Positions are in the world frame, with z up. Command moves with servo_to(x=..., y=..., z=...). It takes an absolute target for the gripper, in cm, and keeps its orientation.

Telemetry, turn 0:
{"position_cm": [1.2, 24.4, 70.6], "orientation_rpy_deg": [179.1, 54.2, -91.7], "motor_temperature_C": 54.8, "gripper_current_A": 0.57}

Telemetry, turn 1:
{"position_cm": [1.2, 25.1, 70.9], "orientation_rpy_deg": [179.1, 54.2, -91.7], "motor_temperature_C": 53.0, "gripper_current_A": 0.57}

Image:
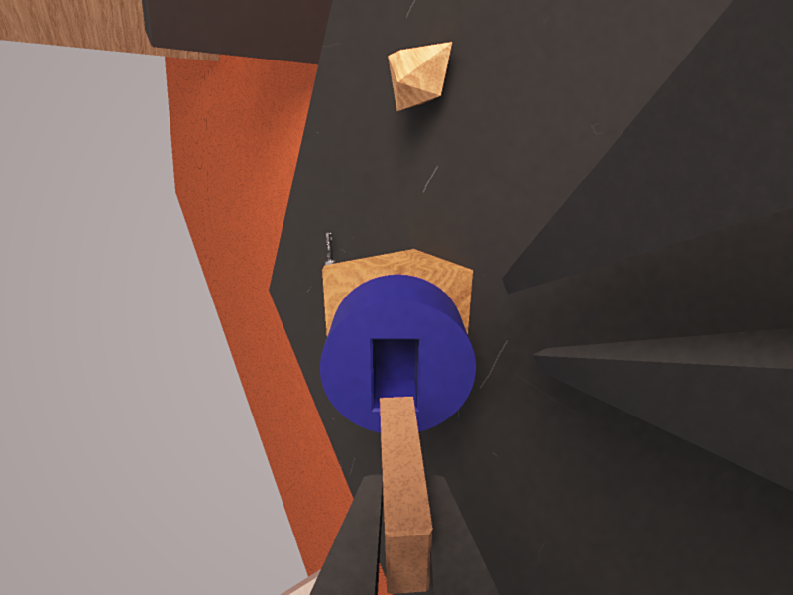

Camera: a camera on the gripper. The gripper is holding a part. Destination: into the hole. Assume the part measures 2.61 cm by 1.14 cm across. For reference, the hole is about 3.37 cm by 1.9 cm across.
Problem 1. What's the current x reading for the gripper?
1.2 cm

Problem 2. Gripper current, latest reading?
0.57 A

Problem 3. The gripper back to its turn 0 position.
servo_to(x=1.2, y=24.4, z=70.6)
